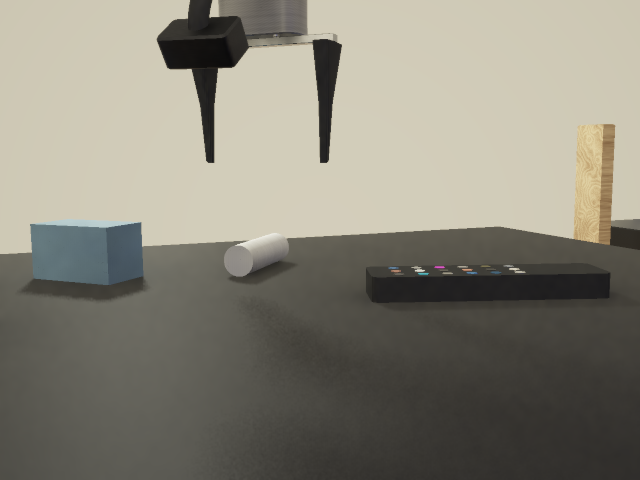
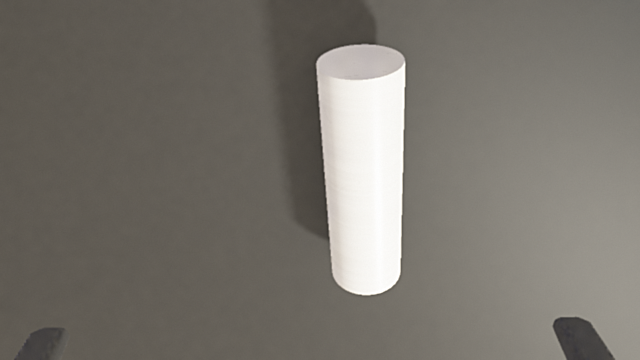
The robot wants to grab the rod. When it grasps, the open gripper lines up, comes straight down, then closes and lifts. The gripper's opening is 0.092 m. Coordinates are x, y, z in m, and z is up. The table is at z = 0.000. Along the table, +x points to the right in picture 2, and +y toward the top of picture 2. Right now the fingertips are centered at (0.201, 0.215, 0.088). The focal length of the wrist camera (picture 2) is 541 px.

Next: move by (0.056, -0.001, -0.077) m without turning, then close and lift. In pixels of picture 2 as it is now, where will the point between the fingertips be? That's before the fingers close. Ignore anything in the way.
(490, 128)

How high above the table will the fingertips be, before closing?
0.011 m

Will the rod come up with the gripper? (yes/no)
no
